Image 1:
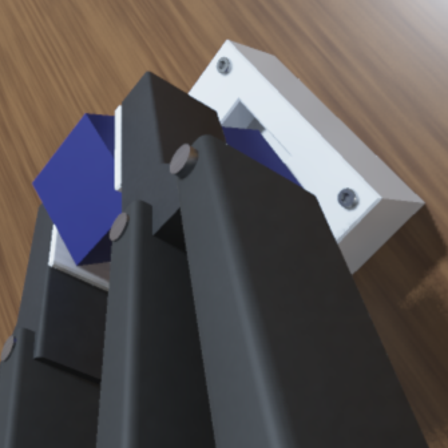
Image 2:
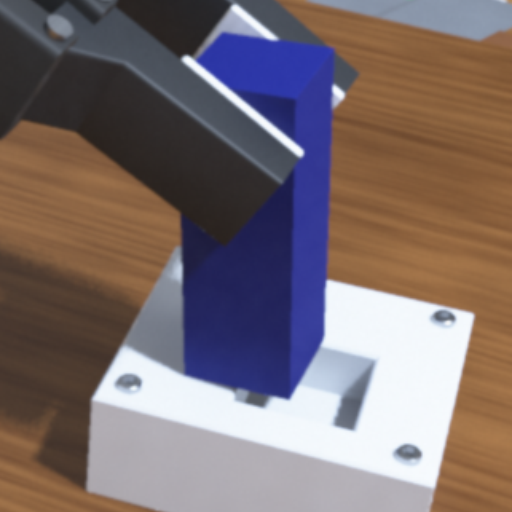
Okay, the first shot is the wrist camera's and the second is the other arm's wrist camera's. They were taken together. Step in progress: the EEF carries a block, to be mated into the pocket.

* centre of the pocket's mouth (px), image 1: x=237, y=159
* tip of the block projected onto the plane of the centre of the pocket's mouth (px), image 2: x=254, y=362
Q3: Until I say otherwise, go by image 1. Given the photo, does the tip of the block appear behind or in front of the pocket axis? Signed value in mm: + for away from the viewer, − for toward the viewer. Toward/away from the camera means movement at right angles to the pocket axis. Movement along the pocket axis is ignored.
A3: -7.9
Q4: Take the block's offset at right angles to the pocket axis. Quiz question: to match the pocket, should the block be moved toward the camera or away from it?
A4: Away from it
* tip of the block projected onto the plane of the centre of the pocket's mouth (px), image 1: x=257, y=186
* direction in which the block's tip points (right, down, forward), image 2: [0.04, 0.86, 0.50]
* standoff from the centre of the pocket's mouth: 1.3 mm
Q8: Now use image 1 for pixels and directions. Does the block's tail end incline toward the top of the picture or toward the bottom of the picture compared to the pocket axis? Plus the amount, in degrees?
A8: 4° down
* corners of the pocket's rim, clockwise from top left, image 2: x=262, y=329, x=376, y=356, x=353, y=429, x=232, y=398
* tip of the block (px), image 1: x=255, y=186
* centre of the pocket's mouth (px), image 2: x=306, y=377
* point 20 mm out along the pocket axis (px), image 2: x=319, y=293
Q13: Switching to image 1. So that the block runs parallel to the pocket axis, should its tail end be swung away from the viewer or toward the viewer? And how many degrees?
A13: 4° away
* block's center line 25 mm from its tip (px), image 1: x=197, y=187
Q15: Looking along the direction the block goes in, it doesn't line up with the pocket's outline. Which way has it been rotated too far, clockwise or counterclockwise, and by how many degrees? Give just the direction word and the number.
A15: clockwise 6
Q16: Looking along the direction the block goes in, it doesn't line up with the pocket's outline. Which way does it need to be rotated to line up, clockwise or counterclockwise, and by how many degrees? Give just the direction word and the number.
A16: counterclockwise 6
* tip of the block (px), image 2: x=255, y=357
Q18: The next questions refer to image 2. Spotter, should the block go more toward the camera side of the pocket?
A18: Yes
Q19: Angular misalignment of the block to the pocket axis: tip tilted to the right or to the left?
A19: right
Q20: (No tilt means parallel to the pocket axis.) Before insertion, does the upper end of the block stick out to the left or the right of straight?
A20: left
